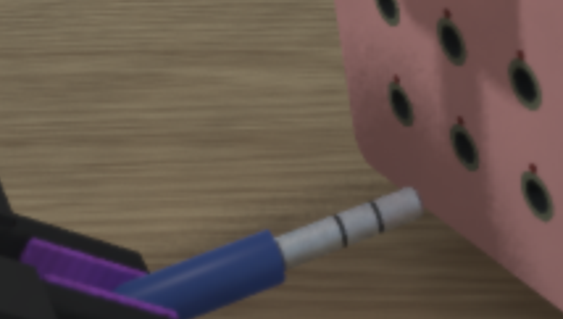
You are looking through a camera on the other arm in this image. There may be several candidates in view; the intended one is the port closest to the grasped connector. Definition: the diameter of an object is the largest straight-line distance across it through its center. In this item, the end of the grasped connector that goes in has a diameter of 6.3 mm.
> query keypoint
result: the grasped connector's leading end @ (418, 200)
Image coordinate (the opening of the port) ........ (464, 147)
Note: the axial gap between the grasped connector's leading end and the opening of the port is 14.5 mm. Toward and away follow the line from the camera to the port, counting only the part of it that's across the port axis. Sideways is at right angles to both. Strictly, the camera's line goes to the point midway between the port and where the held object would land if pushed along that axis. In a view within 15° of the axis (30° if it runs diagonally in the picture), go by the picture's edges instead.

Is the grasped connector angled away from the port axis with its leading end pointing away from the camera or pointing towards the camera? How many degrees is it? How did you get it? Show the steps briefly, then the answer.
If it were straight, the grasped connector would be seen about 66° from end-on
It's seen about 73° from end-on
Its back end leans 73 - 66 = 7° away from the camera, so its leading end points towards the camera
Answer: Towards, 7 deg
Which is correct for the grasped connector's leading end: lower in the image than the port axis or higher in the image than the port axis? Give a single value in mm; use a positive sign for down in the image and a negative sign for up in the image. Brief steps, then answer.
Leading end at (418, 200), port at (464, 147)
Gap along the axis ≈ 14.5 mm
Pushed straight in, it lands at (478, 170)
Its miss has a component of 26.7 px down in the image
Scale that way ≈ 5.02 px/mm
Offset = 26.7 / 5.02 = 5.3 mm
Answer: 5.3
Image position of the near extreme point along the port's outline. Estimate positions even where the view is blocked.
(471, 144)
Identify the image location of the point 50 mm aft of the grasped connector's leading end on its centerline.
(171, 296)
